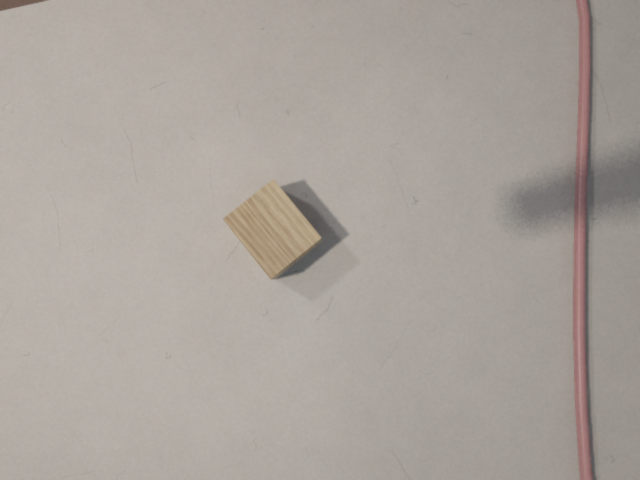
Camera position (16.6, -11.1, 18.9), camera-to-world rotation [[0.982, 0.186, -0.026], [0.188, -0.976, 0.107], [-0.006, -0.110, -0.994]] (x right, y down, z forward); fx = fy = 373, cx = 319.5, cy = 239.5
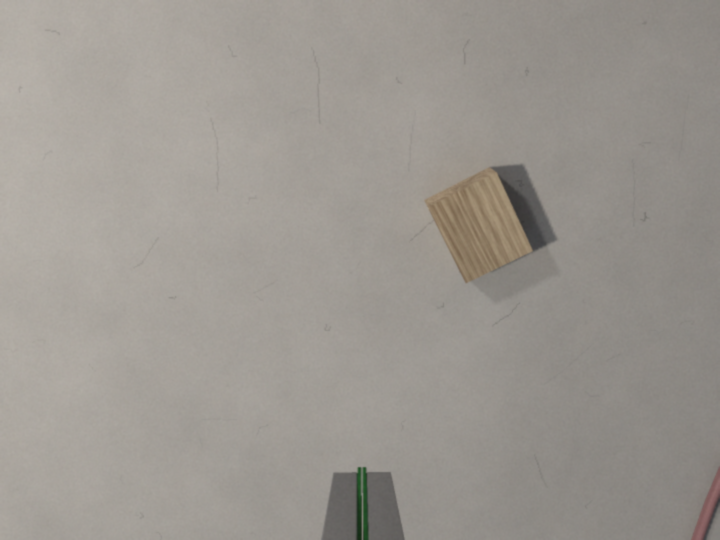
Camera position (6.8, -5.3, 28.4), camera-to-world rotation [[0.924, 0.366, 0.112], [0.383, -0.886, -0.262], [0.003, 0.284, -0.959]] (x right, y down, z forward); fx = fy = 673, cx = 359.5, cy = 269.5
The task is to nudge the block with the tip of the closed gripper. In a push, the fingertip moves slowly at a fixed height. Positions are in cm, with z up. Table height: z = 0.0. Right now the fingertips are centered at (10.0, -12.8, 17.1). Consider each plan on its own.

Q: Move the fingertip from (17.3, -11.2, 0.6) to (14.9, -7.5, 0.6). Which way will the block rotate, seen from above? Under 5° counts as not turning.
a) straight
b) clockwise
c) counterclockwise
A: c

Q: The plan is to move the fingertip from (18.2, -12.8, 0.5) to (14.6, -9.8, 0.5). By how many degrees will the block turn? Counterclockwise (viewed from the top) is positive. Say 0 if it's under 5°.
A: 0

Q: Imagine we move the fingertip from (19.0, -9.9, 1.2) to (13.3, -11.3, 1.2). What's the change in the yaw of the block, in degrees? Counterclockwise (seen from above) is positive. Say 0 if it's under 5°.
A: -31

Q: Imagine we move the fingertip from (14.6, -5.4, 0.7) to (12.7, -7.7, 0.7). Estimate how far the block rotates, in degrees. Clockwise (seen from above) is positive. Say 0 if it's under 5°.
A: -36

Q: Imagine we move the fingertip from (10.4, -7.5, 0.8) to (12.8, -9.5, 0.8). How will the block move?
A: It slides, and turns counterclockwise by about 30° (seen from above).

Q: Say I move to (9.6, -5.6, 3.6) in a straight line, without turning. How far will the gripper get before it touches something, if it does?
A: All the way
